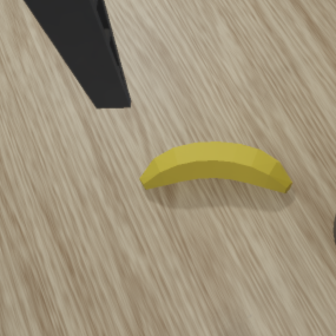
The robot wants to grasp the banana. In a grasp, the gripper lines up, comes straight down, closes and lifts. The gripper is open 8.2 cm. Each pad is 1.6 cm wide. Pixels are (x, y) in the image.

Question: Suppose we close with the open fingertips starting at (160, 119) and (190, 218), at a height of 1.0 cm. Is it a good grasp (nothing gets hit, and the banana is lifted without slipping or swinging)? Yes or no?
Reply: Yes
